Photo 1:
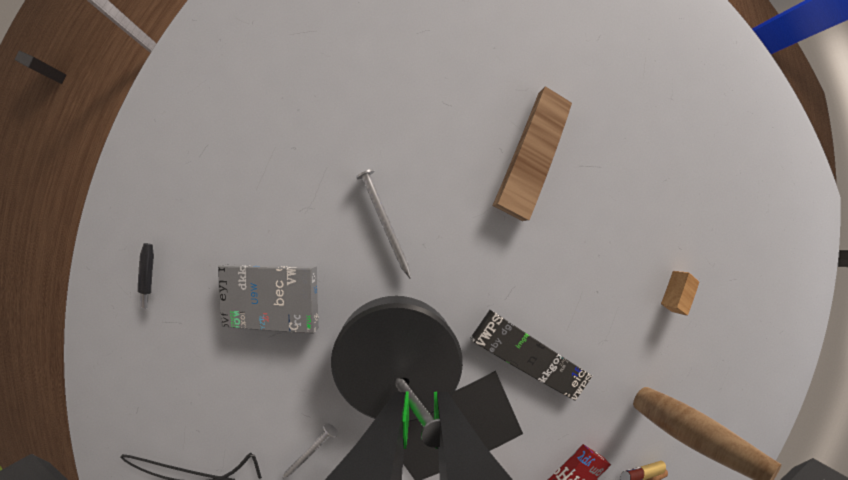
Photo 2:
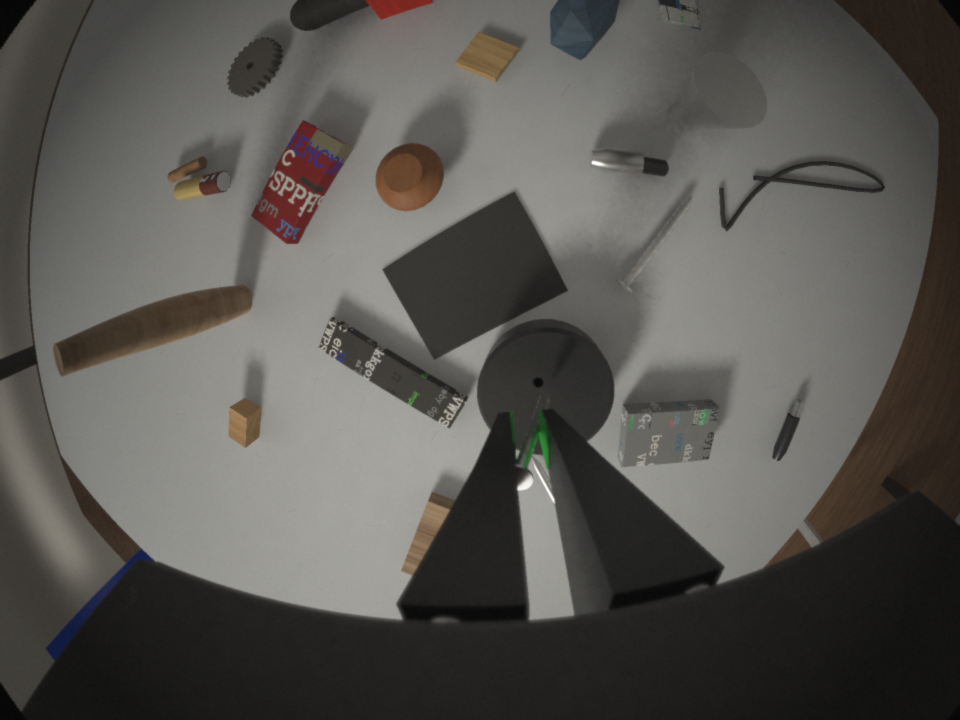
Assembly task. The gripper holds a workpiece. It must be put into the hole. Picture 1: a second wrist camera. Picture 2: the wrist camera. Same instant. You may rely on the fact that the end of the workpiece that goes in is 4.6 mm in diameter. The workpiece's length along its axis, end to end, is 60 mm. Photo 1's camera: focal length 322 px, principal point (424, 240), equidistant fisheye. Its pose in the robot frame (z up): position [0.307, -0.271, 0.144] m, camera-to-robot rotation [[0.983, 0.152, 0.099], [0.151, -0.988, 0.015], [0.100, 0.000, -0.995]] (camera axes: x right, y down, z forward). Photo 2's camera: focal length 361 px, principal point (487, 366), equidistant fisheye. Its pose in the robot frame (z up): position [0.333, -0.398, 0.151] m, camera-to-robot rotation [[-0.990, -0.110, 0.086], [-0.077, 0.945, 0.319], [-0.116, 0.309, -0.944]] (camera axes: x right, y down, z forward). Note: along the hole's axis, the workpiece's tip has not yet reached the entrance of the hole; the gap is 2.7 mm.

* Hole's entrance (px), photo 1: (404, 382)
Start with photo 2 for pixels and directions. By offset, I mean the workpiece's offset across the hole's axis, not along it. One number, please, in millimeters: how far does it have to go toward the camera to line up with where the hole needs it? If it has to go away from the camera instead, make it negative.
+3 mm
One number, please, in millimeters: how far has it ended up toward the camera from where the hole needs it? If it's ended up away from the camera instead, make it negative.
-3 mm
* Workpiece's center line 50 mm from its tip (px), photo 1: (427, 422)
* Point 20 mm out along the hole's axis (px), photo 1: (406, 401)
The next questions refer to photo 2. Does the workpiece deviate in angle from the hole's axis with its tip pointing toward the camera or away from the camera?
Toward
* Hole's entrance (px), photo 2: (538, 382)
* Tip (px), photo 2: (546, 391)
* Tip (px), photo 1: (396, 378)
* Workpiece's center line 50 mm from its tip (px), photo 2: (523, 459)
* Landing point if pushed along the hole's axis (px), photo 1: (396, 376)
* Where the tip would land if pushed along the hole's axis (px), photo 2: (546, 388)
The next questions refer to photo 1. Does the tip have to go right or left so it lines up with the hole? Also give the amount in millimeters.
Right, 4 mm
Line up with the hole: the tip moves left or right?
Right
